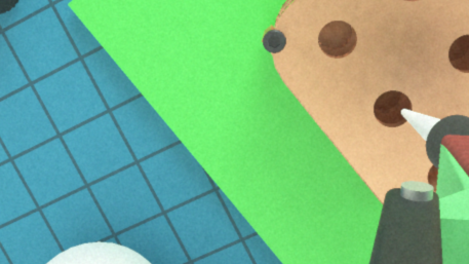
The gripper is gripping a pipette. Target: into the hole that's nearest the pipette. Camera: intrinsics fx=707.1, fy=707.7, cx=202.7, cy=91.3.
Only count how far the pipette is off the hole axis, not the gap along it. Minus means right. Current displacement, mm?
-3 mm

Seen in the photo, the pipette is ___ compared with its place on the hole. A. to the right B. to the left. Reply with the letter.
A

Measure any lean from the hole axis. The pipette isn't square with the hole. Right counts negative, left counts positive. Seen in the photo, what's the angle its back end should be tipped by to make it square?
12°
